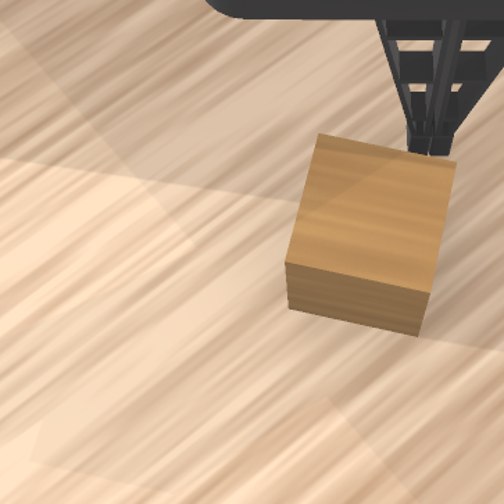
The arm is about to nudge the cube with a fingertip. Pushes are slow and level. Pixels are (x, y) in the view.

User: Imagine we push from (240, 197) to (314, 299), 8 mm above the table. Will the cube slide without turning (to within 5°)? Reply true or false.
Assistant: false
